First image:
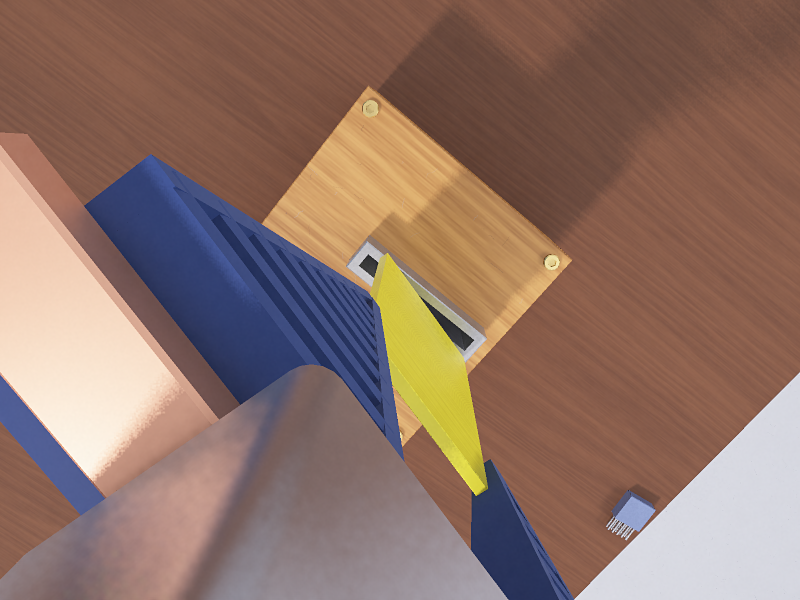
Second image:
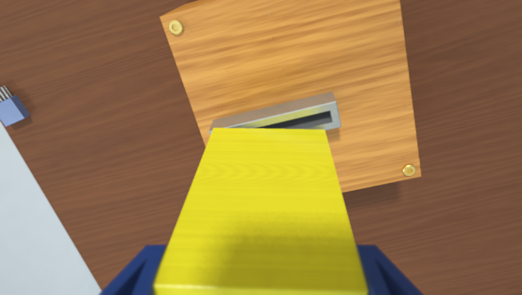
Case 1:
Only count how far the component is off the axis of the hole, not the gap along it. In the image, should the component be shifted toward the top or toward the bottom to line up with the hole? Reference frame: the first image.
Toward the top
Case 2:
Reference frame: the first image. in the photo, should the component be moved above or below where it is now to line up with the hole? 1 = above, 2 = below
1
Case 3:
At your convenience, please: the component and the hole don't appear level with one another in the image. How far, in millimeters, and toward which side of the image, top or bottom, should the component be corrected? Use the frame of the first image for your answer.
Toward the top, 1.6 mm
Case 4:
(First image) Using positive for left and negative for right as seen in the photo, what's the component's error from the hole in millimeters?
-1.9 mm
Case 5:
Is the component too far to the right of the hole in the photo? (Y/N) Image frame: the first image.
Y
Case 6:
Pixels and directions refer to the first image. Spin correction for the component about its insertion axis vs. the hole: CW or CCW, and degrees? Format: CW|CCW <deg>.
CCW 15.0
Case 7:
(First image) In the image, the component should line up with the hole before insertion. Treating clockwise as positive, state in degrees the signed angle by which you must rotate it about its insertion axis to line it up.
-15.0°
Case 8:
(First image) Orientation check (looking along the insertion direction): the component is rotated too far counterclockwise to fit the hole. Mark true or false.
False
